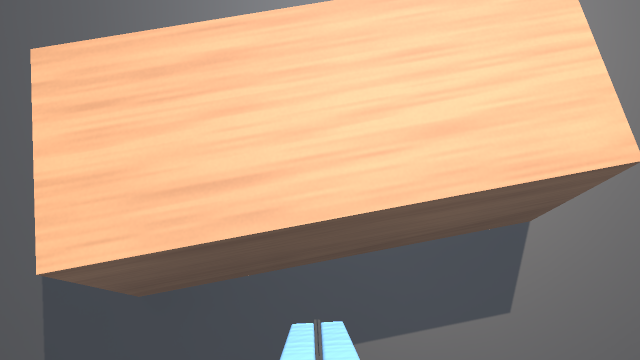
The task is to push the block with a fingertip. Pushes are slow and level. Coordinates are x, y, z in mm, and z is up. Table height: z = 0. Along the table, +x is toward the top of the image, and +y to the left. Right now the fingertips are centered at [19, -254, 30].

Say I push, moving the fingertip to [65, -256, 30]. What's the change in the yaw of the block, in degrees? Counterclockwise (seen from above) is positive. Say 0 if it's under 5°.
0

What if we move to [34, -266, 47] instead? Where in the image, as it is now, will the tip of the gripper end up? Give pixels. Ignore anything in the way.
[372, 274]

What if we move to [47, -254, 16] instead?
[318, 241]

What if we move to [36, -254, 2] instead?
[318, 285]

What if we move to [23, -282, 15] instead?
[418, 328]

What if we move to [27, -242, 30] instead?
[269, 312]

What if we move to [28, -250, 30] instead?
[304, 305]
